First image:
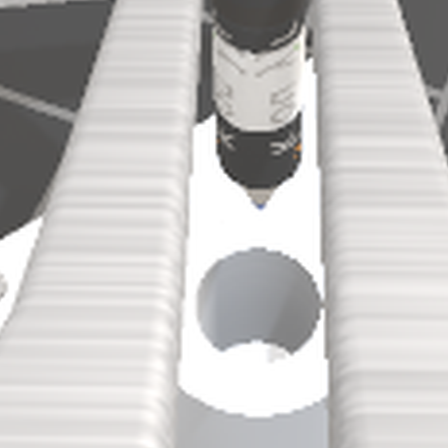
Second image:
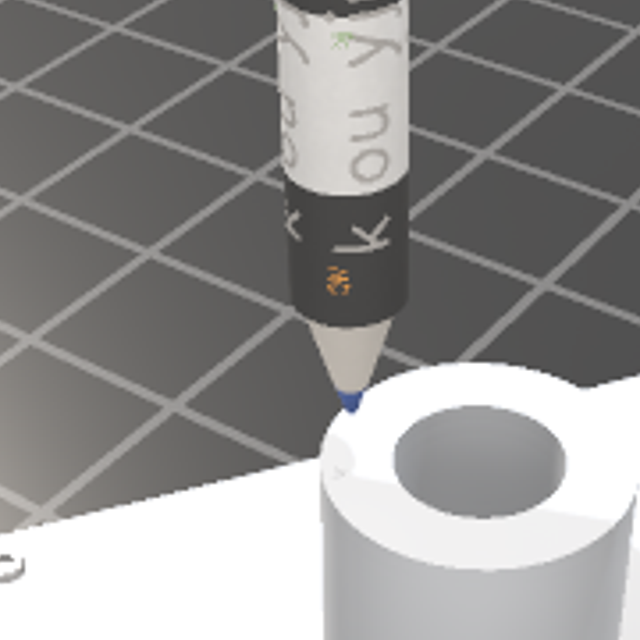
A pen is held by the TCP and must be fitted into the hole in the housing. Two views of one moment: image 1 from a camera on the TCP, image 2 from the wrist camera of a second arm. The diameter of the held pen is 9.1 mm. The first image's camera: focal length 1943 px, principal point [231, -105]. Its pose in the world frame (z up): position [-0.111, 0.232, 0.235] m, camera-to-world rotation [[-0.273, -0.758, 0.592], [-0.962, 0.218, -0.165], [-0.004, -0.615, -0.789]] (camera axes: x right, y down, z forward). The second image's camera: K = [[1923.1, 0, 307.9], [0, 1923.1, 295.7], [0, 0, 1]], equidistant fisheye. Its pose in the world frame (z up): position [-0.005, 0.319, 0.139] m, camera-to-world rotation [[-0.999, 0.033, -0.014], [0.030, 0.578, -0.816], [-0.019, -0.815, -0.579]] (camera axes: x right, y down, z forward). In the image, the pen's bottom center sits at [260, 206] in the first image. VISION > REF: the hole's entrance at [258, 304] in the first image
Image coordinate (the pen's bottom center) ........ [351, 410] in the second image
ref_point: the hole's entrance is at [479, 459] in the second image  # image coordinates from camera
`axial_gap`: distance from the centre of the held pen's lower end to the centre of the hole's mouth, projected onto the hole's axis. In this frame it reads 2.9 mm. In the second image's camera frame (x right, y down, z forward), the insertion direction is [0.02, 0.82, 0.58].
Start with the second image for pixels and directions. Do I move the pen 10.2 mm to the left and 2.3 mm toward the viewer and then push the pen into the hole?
Not yet. That move goes the wrong way. Shift the pen 10.2 mm to the right and 2.3 mm toward the viewer. Then push it straight in.
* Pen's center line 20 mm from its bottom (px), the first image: [259, 110]
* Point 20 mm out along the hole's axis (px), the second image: [489, 250]
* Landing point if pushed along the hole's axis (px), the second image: [351, 439]
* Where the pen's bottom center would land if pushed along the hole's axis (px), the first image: [260, 219]
